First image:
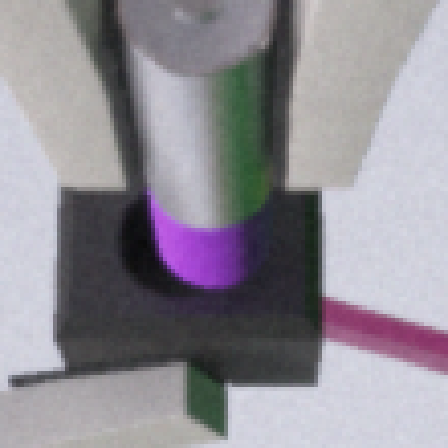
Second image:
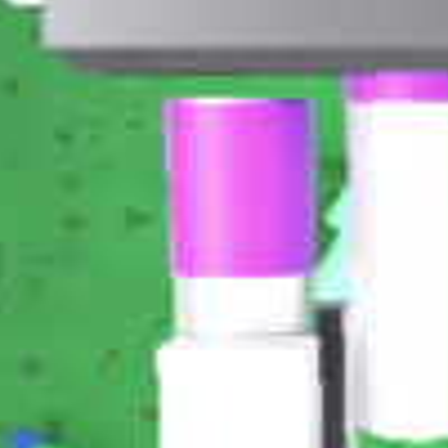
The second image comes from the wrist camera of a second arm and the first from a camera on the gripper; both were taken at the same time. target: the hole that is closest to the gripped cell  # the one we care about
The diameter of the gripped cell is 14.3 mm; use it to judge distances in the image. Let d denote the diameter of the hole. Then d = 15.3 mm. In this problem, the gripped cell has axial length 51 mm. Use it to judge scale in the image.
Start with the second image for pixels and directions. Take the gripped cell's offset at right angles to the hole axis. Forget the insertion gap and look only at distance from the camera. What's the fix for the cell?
Move it toward the camera.
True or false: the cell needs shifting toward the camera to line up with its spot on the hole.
True
